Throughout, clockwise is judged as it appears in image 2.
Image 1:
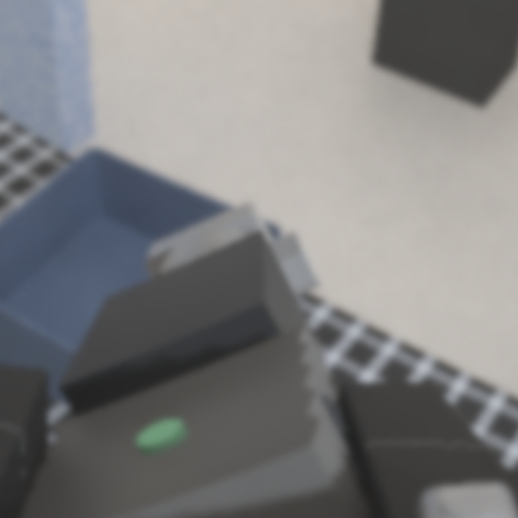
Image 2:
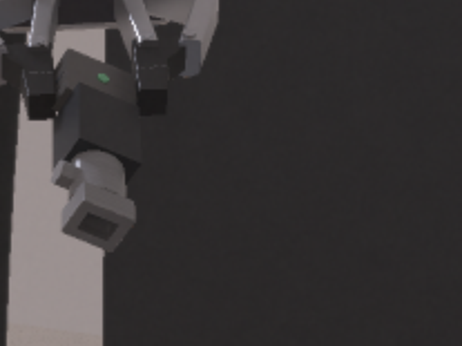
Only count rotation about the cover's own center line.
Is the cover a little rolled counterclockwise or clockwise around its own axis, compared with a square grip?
clockwise
